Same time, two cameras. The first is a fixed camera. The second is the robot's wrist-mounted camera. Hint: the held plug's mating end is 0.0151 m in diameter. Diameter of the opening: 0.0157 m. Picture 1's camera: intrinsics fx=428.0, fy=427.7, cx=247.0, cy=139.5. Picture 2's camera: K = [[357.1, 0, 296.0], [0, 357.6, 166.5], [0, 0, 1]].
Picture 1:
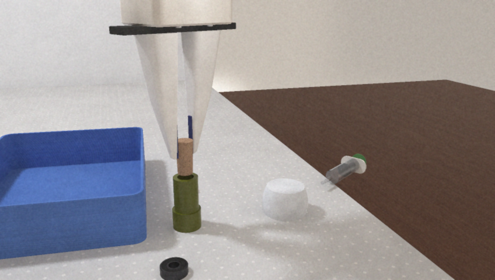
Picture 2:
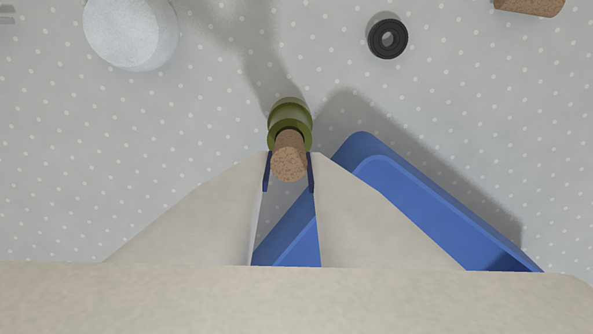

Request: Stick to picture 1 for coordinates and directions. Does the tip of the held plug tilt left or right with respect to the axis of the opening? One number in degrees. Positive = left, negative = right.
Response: 0
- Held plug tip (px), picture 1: (185, 172)
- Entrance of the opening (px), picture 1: (185, 176)
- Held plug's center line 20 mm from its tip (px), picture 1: (184, 152)
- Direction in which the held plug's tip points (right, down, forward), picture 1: [-0.01, 0.95, 0.31]
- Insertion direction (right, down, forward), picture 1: [-0.01, 0.95, 0.31]
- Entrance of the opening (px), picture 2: (289, 140)
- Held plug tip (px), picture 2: (289, 142)
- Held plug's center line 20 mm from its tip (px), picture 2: (289, 155)
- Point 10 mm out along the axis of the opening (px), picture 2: (289, 146)
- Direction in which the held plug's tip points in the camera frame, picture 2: [-0.01, -0.35, 0.93]
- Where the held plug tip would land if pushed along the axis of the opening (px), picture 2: (289, 140)
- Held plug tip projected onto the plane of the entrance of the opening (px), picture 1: (185, 176)
